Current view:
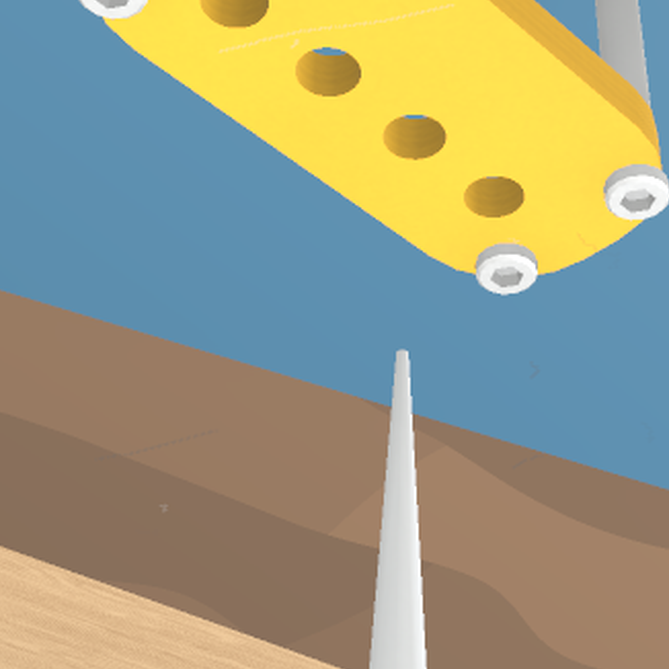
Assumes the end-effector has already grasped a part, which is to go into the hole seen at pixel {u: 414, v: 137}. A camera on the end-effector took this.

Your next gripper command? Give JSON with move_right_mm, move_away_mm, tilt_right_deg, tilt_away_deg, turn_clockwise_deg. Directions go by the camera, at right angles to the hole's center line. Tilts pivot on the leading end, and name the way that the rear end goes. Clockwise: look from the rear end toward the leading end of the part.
{"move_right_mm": 1.0, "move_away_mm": -9.6, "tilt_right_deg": 0, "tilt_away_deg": 0, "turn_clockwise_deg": 0}
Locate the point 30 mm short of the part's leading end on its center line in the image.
[398, 622]
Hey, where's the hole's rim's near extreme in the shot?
[414, 114]
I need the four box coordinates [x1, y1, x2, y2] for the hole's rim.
[383, 114, 446, 159]
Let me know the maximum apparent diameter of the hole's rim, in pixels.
63 px
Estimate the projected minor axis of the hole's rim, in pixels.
45 px
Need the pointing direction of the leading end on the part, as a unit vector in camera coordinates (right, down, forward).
[0.02, -0.79, 0.62]
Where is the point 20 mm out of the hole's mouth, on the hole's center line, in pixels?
[413, 285]
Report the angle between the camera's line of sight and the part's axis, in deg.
53 degrees
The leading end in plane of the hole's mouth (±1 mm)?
No
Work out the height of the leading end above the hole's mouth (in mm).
20.9 mm
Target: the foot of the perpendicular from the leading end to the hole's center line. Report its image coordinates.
[413, 292]
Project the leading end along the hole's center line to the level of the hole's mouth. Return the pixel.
[404, 200]
